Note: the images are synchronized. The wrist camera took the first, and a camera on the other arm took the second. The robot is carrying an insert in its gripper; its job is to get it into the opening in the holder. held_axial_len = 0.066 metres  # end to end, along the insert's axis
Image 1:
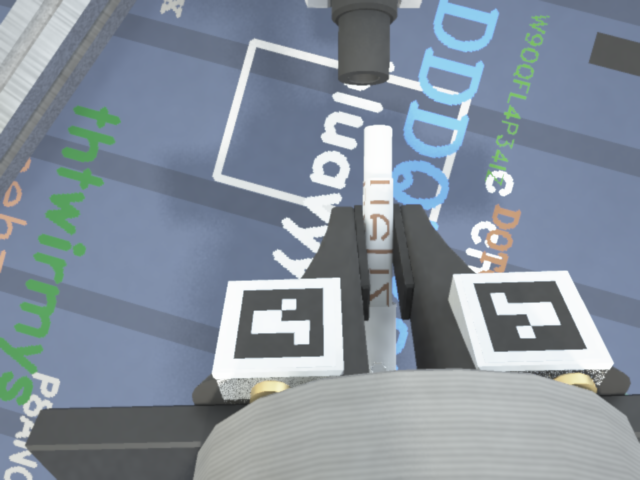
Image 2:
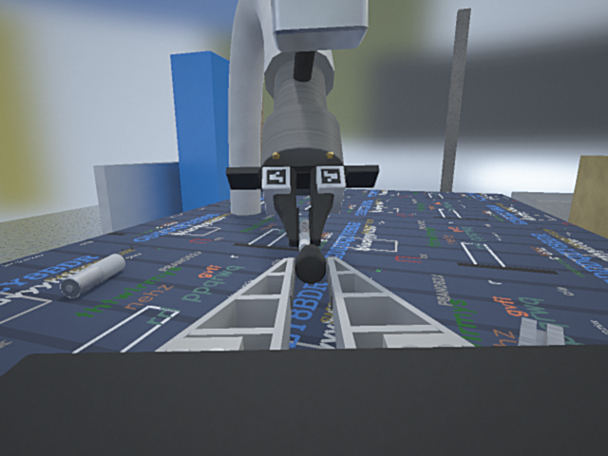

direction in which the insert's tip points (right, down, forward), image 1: [0.00, -1.00, -0.03]
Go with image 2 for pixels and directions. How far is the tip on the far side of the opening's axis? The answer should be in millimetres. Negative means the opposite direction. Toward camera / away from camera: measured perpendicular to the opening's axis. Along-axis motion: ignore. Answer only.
0
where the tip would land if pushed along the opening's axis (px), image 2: [304, 254]
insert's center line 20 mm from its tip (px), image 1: [377, 222]
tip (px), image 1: [378, 128]
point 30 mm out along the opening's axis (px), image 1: [362, 219]
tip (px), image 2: [304, 248]
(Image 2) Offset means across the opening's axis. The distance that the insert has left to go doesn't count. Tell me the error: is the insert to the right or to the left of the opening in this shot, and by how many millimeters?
To the left, 3 millimeters
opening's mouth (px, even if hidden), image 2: [310, 254]
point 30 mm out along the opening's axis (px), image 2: [309, 240]
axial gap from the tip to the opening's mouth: 10 mm
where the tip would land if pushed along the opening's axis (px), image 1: [378, 78]
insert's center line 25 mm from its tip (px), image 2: [304, 237]
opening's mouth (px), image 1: [363, 78]
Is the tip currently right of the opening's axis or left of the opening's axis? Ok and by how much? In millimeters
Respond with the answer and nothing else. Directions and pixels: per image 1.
3 mm right
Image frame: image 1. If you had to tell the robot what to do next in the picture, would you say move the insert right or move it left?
I'd say move it left.
